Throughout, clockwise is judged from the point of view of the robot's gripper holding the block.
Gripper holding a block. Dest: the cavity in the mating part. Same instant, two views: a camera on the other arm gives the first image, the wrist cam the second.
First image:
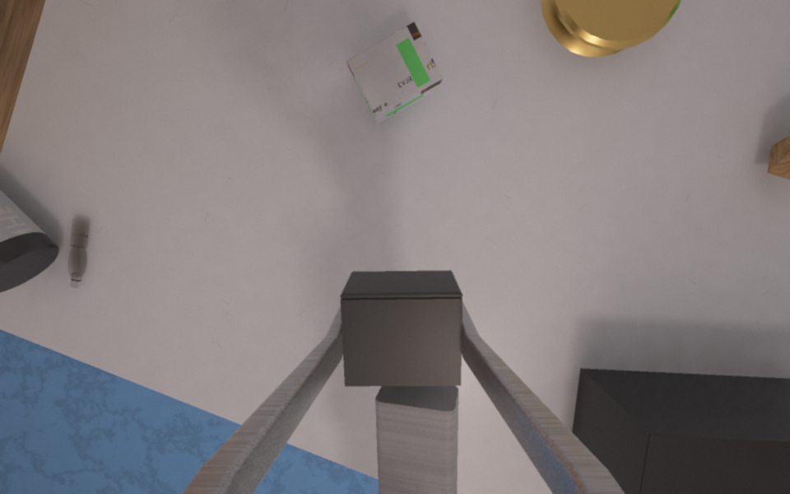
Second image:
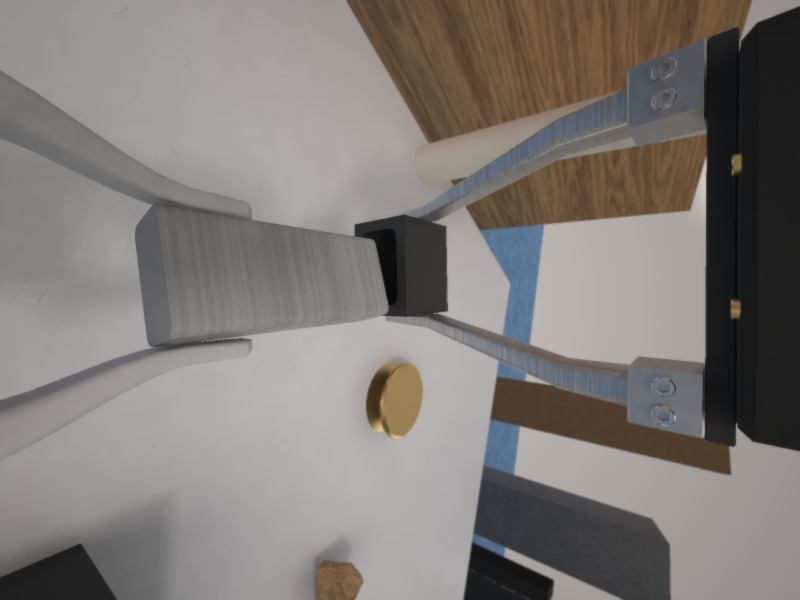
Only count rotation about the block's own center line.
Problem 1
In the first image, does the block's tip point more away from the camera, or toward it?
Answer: toward
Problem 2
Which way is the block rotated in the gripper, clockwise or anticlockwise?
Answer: anticlockwise
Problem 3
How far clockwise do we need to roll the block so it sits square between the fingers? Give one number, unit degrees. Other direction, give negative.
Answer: +14
